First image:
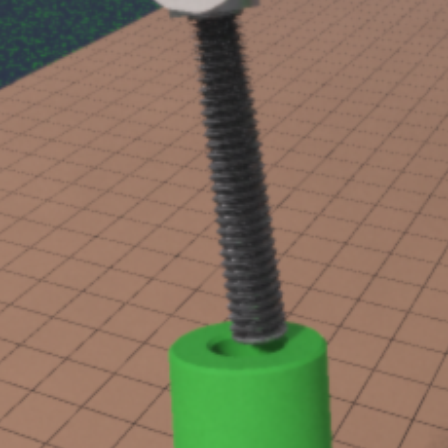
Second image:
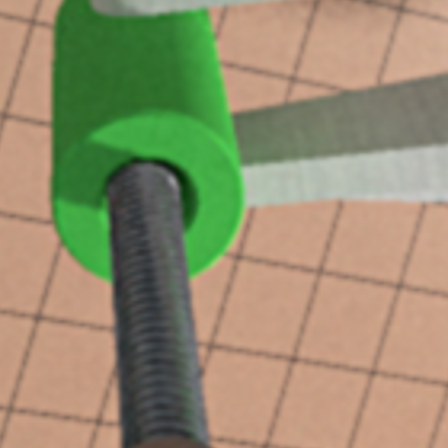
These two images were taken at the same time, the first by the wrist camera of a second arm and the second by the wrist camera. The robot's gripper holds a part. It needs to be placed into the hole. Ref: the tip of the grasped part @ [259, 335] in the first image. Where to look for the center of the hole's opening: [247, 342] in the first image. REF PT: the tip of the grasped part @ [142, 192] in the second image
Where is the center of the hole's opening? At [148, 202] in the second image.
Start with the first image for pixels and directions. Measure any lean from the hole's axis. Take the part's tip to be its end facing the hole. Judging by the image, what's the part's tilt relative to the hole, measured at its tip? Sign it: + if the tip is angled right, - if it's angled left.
5°
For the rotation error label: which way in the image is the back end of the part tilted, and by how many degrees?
Left, 5°
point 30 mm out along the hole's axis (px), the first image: [231, 48]
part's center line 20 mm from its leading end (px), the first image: [232, 141]
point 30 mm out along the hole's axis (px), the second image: [170, 440]
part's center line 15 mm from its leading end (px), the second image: [153, 311]
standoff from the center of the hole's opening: 1 mm
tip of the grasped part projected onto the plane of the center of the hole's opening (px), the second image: [141, 188]
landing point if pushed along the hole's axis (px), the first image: [260, 341]
